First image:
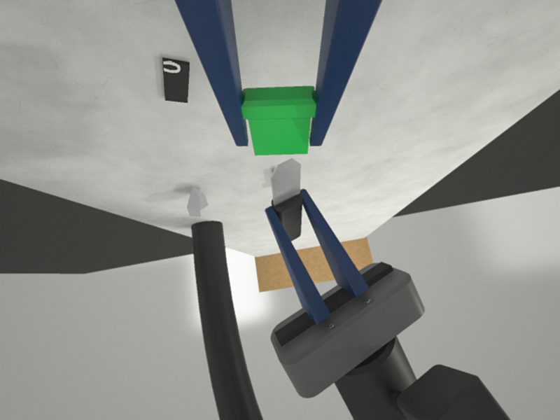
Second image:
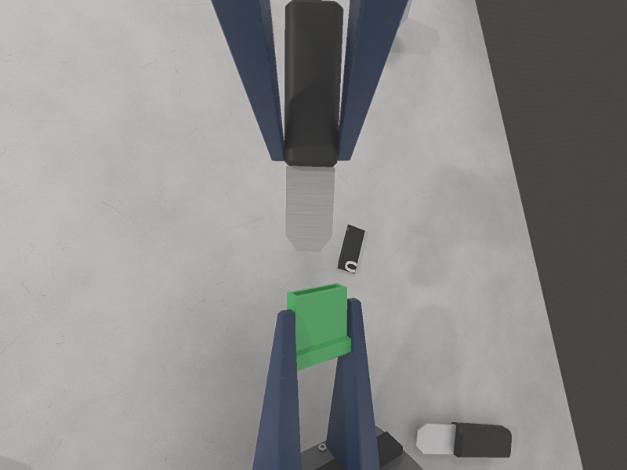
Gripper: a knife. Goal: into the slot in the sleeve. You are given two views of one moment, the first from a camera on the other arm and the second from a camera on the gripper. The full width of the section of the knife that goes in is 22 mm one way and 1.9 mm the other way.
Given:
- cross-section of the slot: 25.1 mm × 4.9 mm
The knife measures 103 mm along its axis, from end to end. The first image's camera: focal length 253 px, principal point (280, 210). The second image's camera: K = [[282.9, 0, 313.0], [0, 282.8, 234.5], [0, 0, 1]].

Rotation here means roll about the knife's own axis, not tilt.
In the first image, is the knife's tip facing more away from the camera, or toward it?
toward
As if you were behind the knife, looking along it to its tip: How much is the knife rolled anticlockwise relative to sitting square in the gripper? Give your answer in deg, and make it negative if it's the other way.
1.0
